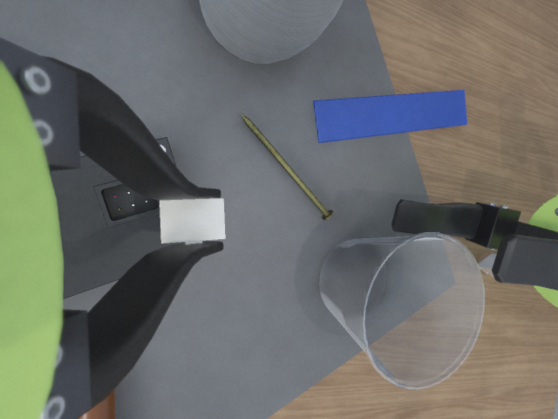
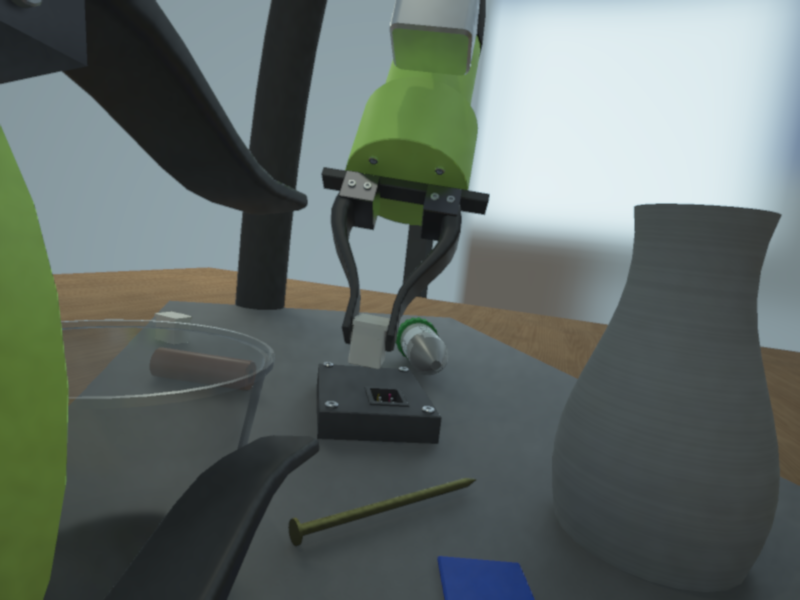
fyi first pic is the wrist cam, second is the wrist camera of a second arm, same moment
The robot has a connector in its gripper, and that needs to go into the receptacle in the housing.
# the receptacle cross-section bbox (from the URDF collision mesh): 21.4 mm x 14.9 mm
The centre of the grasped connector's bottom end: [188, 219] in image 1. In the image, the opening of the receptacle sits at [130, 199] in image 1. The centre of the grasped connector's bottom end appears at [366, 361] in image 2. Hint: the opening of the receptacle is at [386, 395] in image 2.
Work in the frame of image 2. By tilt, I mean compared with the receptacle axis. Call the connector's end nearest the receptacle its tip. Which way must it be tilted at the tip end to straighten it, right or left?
right
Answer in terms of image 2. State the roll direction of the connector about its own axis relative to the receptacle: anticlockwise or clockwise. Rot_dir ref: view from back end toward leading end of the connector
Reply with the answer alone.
Clockwise
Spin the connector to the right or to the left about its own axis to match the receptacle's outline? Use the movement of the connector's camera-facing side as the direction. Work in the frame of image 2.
Right
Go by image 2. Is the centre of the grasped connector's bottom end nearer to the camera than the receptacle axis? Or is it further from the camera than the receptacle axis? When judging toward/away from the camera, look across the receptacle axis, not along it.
Nearer
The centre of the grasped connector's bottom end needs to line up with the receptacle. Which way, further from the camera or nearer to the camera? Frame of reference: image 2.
Further
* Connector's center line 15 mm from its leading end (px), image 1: [192, 219]
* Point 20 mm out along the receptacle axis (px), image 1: [127, 200]
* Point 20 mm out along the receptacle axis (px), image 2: [390, 357]
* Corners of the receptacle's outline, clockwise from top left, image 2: [369, 387], [397, 389], [404, 403], [374, 401]
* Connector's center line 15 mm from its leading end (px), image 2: [372, 329]
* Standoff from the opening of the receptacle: 22 mm
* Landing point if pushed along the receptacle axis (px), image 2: [362, 407]
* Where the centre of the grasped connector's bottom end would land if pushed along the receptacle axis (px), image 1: [183, 215]
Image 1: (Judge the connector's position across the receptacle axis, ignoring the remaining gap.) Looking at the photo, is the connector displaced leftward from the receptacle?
No
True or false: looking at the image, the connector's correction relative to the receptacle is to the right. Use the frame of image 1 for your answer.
False
